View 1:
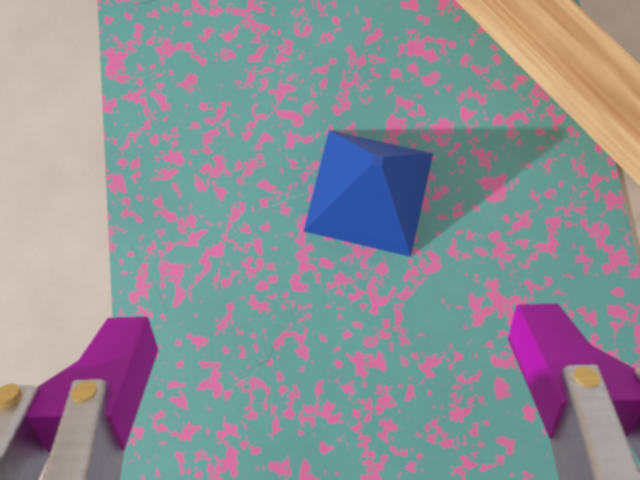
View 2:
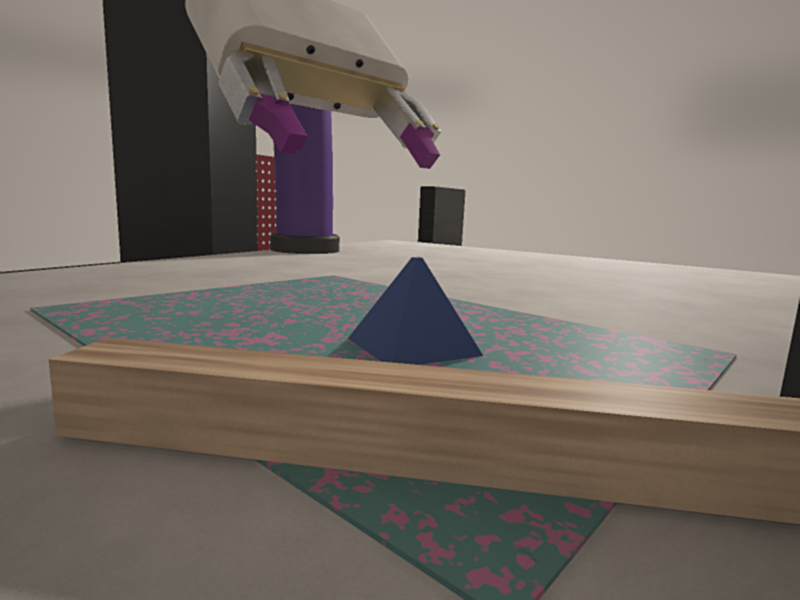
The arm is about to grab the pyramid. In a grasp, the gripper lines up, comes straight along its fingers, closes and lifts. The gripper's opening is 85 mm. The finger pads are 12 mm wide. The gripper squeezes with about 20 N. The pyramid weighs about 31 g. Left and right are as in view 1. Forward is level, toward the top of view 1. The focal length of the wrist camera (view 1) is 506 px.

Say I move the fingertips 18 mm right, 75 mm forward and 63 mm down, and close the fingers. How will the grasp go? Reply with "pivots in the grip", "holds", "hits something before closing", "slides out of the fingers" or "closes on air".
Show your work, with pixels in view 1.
Open fingertips: [268, 132] and [489, 124]
Their height above the table: 29 mm
Way in: clear.
The fingers overlap it by 23 mm from their tips.
They meet a corner or a slope.
That's too steep for friction to hold.
Answer: slides out of the fingers

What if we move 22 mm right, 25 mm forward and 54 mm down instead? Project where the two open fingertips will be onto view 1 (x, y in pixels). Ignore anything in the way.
[271, 259] and [515, 251]

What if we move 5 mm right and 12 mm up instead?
[155, 335] and [552, 322]
